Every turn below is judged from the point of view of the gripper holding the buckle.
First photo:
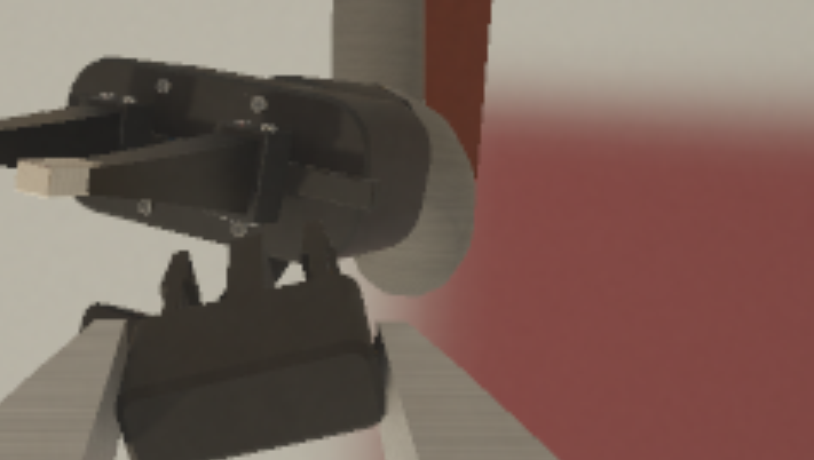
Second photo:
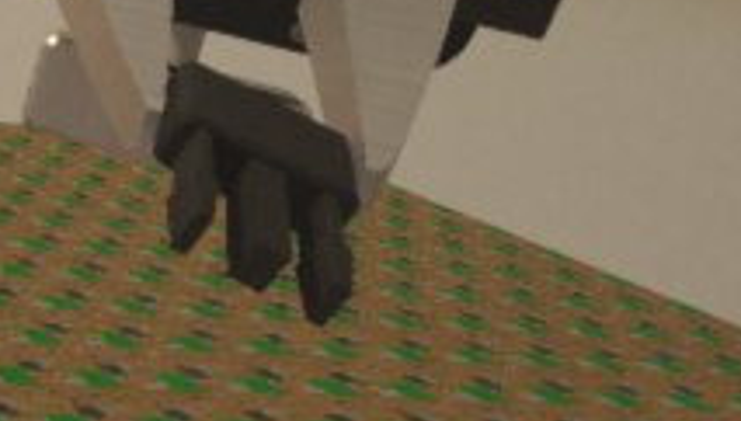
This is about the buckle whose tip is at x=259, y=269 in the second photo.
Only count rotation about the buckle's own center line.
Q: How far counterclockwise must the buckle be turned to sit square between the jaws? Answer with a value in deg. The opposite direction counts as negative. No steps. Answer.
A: -14
